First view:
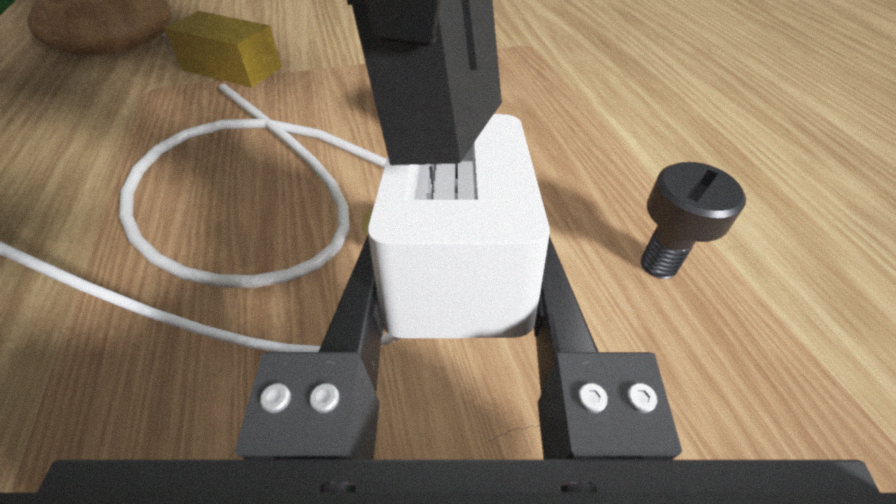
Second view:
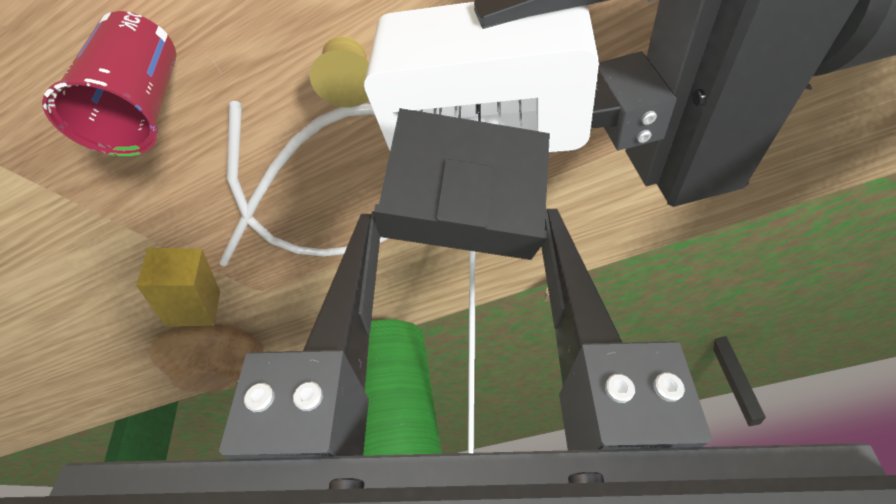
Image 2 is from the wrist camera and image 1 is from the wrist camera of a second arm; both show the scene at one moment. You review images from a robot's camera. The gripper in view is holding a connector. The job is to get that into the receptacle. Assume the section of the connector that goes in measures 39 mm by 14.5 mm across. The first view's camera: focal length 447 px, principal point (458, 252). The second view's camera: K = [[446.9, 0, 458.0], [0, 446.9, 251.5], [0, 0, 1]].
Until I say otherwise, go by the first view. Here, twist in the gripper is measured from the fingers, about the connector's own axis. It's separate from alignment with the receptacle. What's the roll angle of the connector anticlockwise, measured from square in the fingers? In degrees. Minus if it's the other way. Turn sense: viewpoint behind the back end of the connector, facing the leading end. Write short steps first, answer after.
Across its leading end, its midline runs from (423, 132) to (484, 129)
Square in the fingers, that would run from (422, 134) to (485, 128)
So it's rolled about 7° clockwise
So: -7

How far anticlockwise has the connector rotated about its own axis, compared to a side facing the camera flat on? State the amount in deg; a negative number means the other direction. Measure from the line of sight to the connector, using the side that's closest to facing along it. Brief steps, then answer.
Across its leading end, its midline runs from (423, 132) to (484, 129)
Square to the camera, that would run from (421, 136) to (485, 126)
So it's rolled about 19° clockwise
So: -19

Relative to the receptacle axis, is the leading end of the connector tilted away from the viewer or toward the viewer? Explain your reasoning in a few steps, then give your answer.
Leading end at (453, 131)
20 mm back along its center line: (438, 33)
If it were straight, that would be at (452, 34)
The difference has a component of 2.8 px away from the viewer
At about 1.24 px/mm, that's 2.8 / 1.24 = 2.3 mm
Its back end leans asin(2.3 / 20) = 7° that way, so its leading end points toward the viewer
So: toward

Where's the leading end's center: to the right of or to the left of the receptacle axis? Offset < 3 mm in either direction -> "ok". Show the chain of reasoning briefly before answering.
Leading end at (453, 131), receptacle at (443, 155)
Gap along the axis ≈ 6.7 mm
Pushed straight in, it lands at (453, 158)
Its miss has a component of 9.9 px to the right
Scale that way ≈ 4.24 px/mm
Offset = 9.9 / 4.24 = 2.3 mm
So: ok

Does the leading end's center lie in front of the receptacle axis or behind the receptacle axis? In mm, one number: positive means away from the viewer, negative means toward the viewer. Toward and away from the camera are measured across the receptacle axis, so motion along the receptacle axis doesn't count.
-1.7

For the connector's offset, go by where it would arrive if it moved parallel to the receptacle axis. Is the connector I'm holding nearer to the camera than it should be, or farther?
It's nearer than it should be.

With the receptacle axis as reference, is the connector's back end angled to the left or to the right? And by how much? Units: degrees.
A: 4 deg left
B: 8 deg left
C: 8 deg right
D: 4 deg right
B

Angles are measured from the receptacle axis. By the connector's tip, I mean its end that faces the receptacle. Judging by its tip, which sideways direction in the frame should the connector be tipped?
Left

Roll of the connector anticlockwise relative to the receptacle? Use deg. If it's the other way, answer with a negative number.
-16
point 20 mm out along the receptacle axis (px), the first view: (441, 67)
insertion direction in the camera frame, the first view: [0.00, 0.78, 0.63]
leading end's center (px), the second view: (471, 136)
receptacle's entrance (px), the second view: (467, 126)
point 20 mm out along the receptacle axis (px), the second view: (465, 180)
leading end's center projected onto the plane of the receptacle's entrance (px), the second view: (472, 119)
